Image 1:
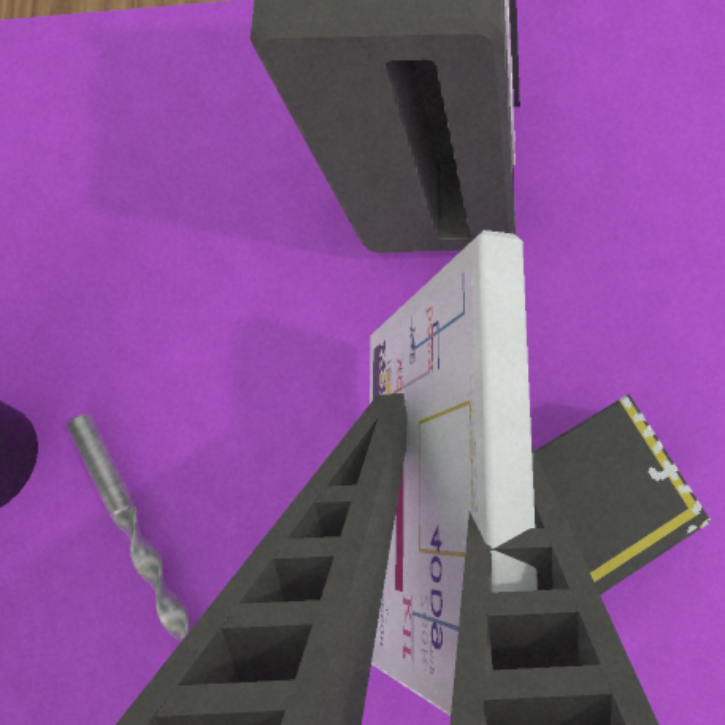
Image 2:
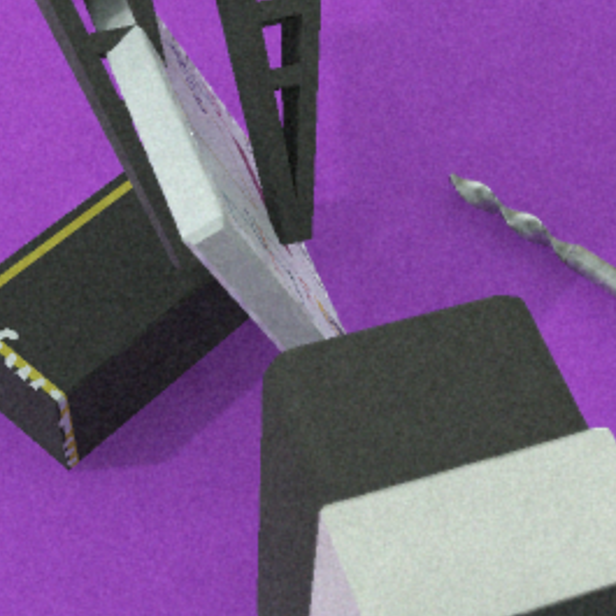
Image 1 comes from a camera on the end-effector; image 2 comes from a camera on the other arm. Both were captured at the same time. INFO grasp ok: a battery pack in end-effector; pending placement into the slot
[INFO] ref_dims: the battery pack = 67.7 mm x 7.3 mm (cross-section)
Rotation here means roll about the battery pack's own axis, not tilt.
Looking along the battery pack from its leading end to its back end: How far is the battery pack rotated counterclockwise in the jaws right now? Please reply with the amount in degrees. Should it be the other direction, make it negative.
25
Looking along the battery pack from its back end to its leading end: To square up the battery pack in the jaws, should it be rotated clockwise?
No
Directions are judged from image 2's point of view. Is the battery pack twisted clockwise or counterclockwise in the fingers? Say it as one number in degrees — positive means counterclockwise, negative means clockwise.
25
